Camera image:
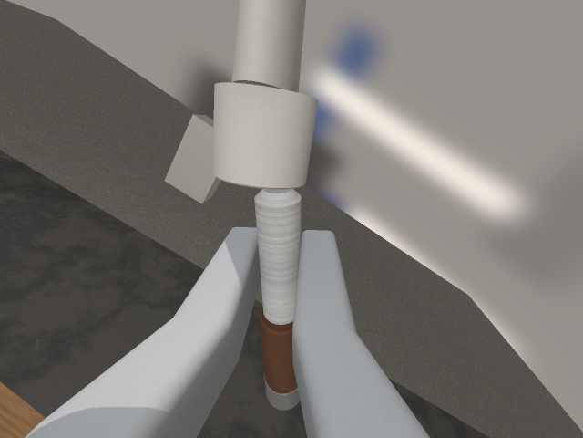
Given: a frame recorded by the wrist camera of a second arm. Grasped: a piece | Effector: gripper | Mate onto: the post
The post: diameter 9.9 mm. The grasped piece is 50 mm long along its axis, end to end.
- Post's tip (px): (277, 188)
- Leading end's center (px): (260, 178)
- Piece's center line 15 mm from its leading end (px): (268, 86)
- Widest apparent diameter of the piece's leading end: 93 px
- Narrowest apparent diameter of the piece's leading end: 18 px
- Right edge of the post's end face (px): (291, 187)
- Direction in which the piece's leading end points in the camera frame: [-0.13, 0.93, 0.33]
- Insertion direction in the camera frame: [0.01, 0.89, 0.46]
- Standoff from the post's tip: 4.0 mm
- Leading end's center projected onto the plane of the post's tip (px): (261, 198)
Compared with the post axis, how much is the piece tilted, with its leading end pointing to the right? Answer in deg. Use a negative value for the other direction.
-9
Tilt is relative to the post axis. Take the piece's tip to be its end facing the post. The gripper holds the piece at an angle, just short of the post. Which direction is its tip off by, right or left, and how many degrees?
Left, 9 degrees
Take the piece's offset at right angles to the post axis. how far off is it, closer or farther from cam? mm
closer, 5.1 mm
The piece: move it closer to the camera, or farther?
Farther
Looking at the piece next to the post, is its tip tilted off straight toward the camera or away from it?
Its tip is tilted off toward the camera.
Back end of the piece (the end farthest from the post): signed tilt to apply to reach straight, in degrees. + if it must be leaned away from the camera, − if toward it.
-7°
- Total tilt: 11°
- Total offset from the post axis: 6.0 mm
